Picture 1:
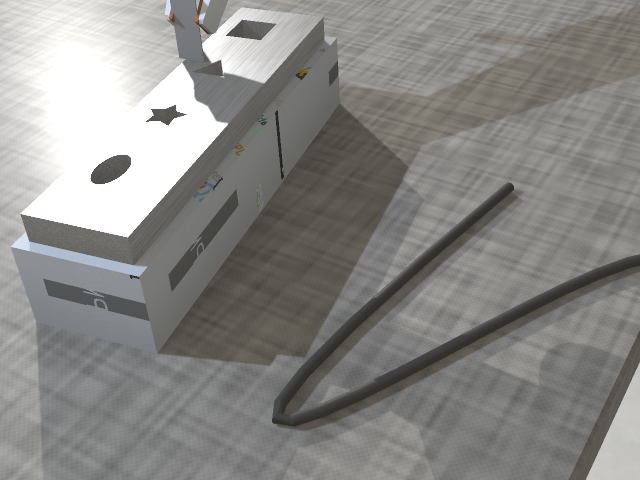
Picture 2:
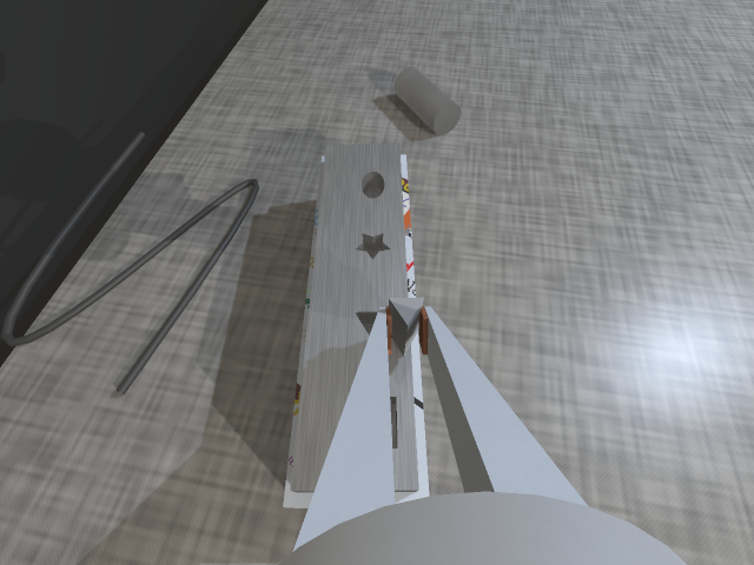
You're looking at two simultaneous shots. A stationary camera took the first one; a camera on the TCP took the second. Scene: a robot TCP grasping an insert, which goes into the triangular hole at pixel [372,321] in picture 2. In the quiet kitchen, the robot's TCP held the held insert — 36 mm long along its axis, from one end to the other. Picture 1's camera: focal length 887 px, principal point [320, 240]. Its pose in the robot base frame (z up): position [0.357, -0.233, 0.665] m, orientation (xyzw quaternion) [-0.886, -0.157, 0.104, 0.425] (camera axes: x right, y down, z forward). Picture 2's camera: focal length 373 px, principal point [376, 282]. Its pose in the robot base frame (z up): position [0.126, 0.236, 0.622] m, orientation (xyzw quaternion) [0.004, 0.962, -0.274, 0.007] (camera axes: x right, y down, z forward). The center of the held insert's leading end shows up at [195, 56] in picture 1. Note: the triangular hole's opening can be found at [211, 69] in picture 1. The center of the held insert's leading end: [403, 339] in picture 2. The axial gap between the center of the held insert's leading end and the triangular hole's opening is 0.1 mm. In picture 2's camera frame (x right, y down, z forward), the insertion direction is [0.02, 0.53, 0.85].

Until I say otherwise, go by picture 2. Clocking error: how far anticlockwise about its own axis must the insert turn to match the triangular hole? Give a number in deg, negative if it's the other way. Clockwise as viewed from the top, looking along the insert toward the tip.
0
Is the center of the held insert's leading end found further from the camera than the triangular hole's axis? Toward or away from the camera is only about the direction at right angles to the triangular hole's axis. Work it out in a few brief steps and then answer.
Picture 2: tip at [403, 339], triangular hole at [372, 321]
Picture 1: tip at [195, 56], triangular hole at [211, 69]
Let g be the gap along the axis, d the offset away from picture 2's camera, and s the offset to the right in picture 2
s ≈ 16.2 mm
In picture 2 it looks -10.6 mm out along the axis: 0.44 g + 0.9 d - 0.08 s = -10.6
In picture 1 it looks 8.0 mm out along the axis: 0.89 g - 0.38 d + 0.24 s = 8.0
Solving: g = 0.2 mm, d = -10.4 mm
Answer: no
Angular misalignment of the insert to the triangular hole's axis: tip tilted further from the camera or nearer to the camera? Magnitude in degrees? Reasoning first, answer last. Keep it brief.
If it were straight, the insert would be seen about 23° from end-on
It's seen about 23° from end-on
Its top leans 23 - 23 = 0°
Answer: 0°
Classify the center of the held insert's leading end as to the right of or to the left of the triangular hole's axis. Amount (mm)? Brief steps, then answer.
Tip at [403, 339], triangular hole at [372, 321]
Gap along the axis ≈ 0.1 mm
Pushed straight in, it lands at [403, 340]
Its miss has a component of 30.9 px to the right
Scale that way ≈ 1.91 px/mm
Offset = 30.9 / 1.91 = 16.2 mm
Answer: right, 16.2 mm
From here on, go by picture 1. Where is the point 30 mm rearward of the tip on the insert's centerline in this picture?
[187, 5]
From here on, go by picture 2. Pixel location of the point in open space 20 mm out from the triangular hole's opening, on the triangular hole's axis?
[371, 303]
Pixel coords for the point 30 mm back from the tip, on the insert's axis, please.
[406, 313]
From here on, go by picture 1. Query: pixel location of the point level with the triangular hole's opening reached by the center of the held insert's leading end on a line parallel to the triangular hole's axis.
[195, 56]
